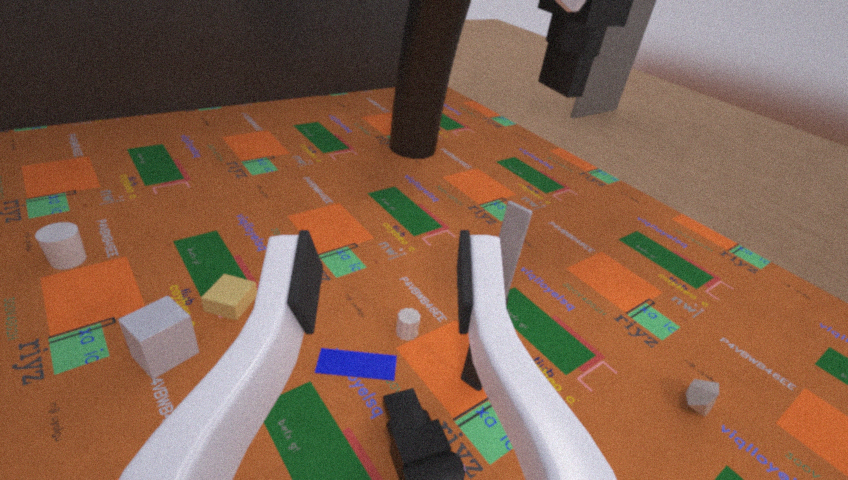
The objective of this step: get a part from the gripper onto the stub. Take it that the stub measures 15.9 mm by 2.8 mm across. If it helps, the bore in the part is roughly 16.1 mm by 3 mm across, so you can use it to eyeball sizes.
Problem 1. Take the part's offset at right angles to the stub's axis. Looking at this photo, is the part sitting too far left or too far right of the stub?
It's sitting too far right.
